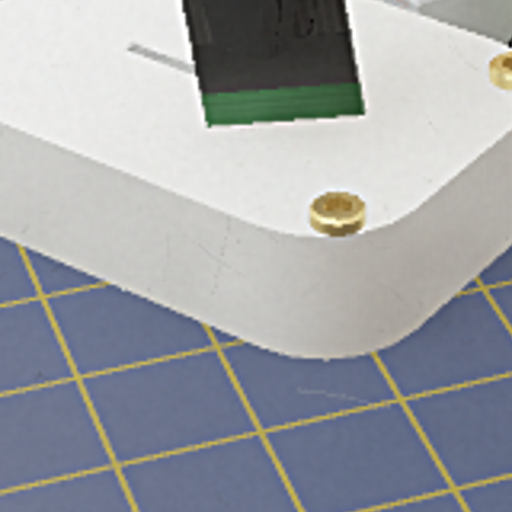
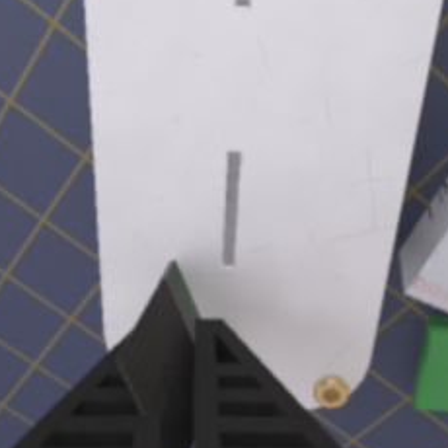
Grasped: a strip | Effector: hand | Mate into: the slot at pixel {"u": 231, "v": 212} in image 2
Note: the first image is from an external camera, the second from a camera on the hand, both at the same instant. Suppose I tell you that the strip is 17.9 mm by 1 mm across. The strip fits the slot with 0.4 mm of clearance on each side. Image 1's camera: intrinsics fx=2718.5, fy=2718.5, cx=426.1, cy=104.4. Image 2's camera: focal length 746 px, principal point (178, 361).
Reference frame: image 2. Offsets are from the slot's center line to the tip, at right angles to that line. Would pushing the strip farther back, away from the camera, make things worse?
Yes
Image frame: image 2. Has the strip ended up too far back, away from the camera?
Yes
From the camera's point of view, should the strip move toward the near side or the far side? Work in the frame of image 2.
Toward the near side.
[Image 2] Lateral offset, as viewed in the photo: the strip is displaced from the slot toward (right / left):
Left
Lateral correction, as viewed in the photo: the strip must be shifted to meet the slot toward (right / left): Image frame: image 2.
Right
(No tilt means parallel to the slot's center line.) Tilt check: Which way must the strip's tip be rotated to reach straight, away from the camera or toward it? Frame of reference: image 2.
The tip must be rotated 11° toward the camera.
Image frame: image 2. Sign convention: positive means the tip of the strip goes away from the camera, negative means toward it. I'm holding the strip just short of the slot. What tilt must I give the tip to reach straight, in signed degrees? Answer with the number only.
-11
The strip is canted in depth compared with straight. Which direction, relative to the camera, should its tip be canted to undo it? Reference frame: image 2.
Toward the camera
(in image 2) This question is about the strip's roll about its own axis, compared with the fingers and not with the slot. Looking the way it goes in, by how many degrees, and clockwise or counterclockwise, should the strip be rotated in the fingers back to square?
It should be rotated 23° clockwise back to square.
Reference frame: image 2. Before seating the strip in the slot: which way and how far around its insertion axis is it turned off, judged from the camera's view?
counterclockwise 26°
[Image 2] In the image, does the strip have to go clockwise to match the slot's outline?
Yes.
